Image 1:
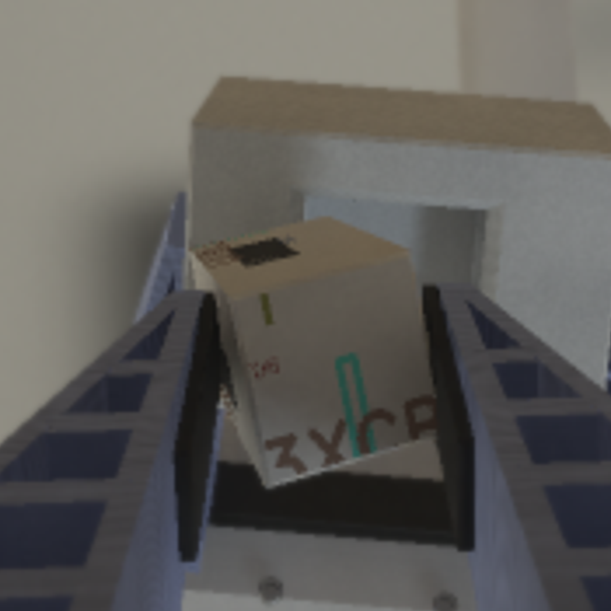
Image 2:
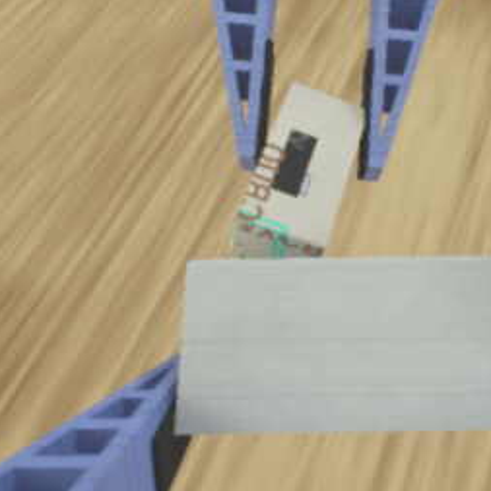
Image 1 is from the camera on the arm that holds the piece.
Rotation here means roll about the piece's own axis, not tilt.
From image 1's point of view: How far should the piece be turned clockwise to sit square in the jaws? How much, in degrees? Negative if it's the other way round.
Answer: 10

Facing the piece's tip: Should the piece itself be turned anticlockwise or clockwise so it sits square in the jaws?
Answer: anticlockwise

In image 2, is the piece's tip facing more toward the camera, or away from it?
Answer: toward
